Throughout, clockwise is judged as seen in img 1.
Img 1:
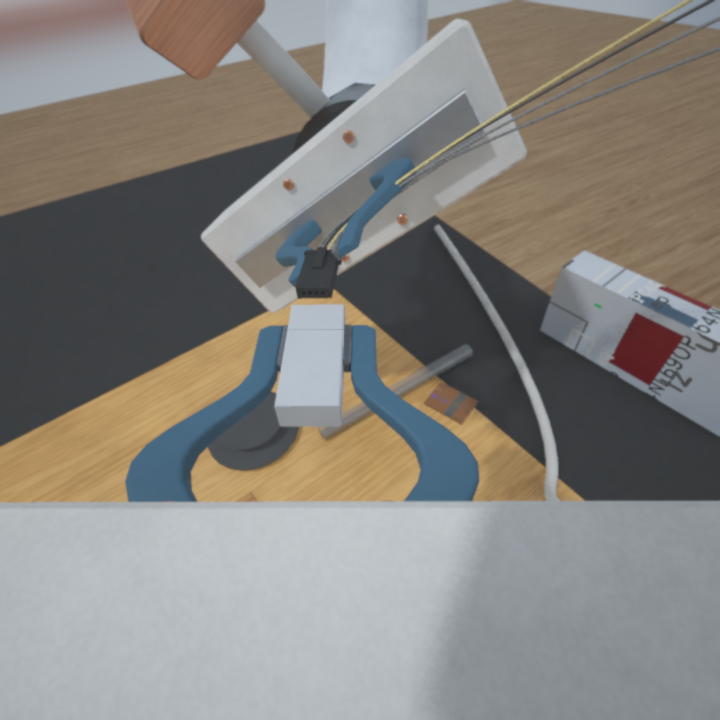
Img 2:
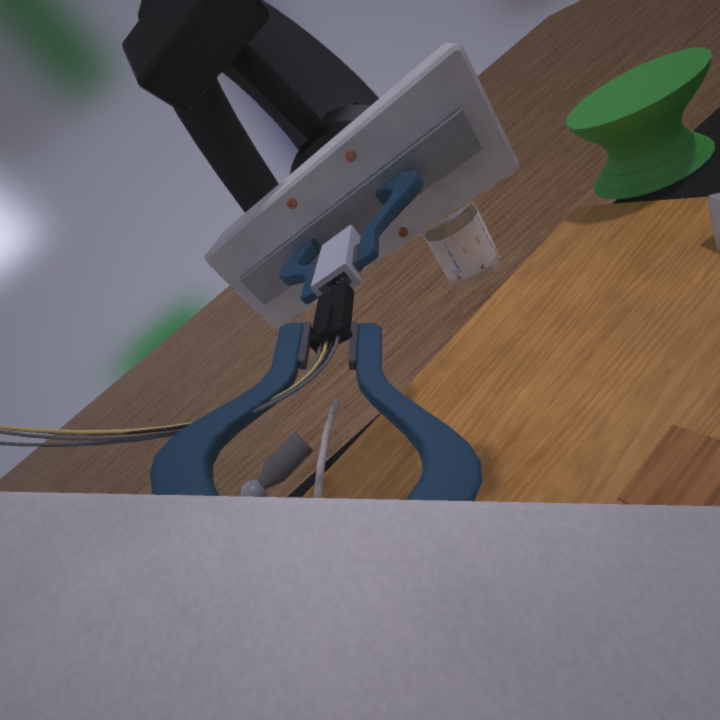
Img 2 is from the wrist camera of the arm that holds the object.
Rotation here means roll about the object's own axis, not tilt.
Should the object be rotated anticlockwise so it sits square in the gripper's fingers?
yes
